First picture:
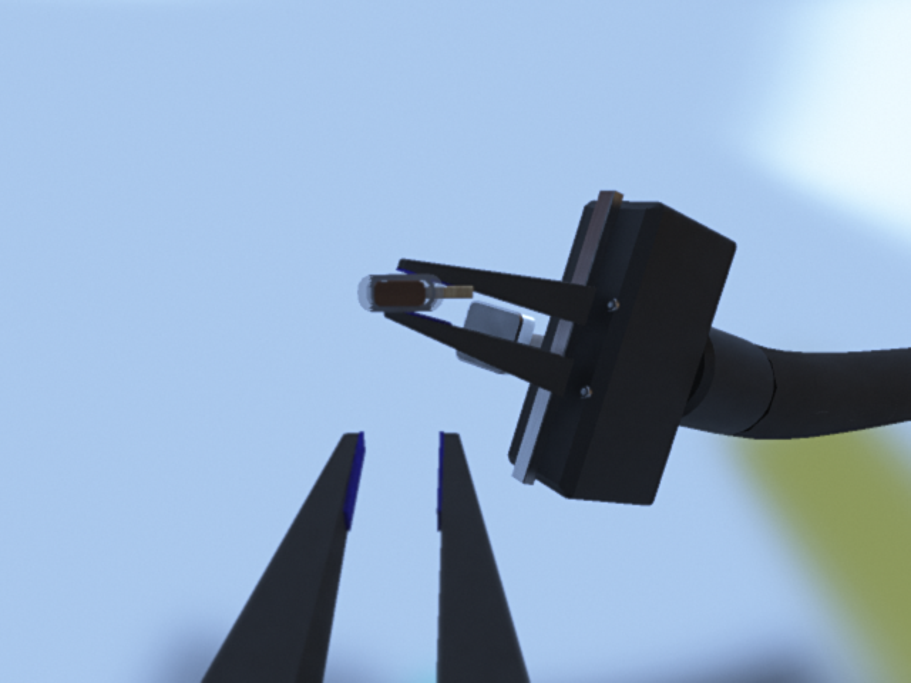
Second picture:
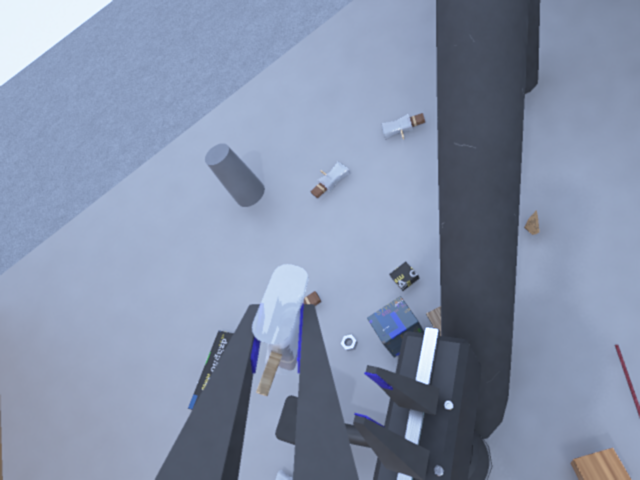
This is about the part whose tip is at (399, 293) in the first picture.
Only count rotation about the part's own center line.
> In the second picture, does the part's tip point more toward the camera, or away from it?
away

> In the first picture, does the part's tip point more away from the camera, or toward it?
toward

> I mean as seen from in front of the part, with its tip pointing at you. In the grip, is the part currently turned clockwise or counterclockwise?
counterclockwise

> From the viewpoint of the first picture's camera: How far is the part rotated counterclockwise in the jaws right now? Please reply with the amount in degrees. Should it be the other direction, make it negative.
17
